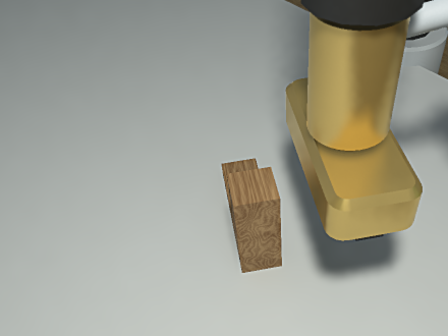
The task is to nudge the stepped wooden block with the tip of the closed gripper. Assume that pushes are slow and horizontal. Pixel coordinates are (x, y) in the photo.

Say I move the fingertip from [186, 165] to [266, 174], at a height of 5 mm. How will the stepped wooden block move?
It slides, and turns clockwise by about 30° (seen from above).
